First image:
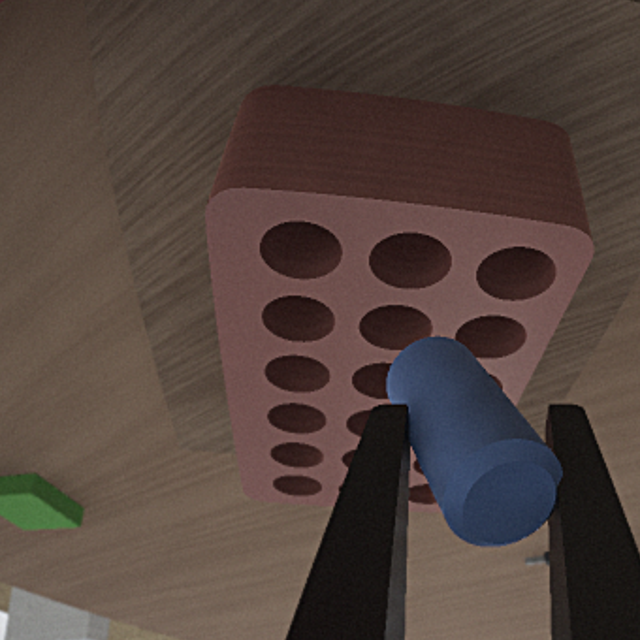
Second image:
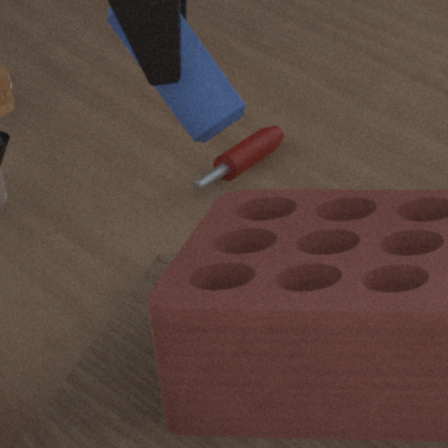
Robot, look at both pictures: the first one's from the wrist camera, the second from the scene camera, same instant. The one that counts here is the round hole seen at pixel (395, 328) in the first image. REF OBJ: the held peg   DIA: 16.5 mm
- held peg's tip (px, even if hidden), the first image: (430, 376)
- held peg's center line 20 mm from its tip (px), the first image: (462, 428)
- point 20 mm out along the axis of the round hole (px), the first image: (393, 402)
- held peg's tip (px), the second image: (223, 129)
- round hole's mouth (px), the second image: (328, 241)
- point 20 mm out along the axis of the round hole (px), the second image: (320, 170)
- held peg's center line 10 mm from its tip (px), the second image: (200, 96)
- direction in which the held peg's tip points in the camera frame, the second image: [0.56, 0.81, 0.17]
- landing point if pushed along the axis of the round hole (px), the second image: (237, 235)
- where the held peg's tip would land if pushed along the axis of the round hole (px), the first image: (430, 253)
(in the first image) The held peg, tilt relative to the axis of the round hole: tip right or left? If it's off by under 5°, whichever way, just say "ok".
left
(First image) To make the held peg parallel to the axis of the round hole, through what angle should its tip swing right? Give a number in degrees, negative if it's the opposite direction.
12.8
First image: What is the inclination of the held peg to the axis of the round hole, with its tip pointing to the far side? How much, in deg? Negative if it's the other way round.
32.6
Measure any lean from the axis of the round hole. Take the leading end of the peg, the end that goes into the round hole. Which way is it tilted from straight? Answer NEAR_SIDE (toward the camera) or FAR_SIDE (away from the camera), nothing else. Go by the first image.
FAR_SIDE
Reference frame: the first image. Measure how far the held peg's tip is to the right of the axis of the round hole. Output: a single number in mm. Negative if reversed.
7
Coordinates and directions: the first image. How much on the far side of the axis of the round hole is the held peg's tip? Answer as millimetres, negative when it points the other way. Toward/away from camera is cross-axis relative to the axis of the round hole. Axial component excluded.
-25
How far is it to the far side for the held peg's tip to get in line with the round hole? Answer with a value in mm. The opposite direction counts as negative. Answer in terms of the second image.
-11
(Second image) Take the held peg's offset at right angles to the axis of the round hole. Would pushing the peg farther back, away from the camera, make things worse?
Yes
